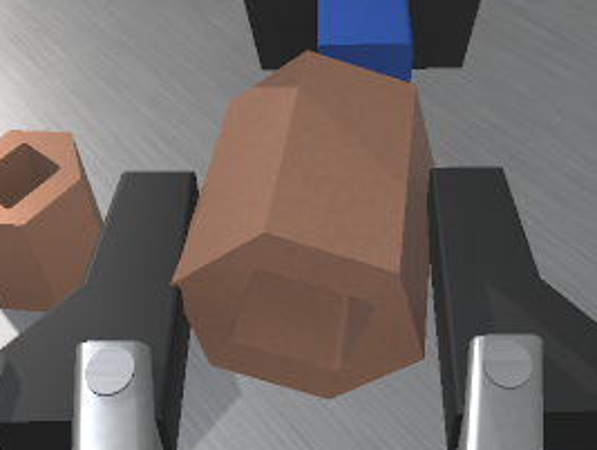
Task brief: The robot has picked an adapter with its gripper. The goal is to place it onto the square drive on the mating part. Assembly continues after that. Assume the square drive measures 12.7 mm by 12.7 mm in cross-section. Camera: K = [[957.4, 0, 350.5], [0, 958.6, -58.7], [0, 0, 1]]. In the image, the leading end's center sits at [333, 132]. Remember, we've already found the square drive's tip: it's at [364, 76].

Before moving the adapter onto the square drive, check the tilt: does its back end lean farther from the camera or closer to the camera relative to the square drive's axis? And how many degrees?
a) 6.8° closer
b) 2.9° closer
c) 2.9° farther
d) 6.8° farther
a
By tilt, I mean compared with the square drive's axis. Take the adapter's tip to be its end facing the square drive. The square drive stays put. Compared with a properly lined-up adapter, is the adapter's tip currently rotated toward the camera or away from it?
The tip is rotated 6.8° away from the camera.
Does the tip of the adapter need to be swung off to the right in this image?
No.
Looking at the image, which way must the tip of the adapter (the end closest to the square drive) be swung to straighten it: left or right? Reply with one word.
left
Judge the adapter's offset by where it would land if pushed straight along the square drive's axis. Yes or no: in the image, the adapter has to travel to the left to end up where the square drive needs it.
No
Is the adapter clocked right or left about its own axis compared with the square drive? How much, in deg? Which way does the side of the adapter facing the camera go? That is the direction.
16.9° right
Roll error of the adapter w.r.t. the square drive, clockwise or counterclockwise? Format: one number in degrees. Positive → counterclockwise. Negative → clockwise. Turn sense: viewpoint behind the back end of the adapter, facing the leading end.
-16.9
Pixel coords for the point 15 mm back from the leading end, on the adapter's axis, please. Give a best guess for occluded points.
[316, 224]
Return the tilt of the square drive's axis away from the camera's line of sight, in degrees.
47.9
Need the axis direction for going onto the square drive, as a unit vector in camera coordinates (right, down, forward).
[-0.02, -0.64, 0.77]
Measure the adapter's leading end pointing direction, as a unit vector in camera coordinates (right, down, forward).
[0.11, -0.54, 0.83]
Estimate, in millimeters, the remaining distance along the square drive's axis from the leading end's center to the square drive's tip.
9.2 mm
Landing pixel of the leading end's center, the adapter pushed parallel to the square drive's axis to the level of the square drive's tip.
[333, 78]
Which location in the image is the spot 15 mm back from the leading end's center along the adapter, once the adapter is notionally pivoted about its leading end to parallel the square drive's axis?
[334, 234]
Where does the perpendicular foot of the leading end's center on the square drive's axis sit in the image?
[366, 130]
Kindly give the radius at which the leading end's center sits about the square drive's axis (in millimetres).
4.3
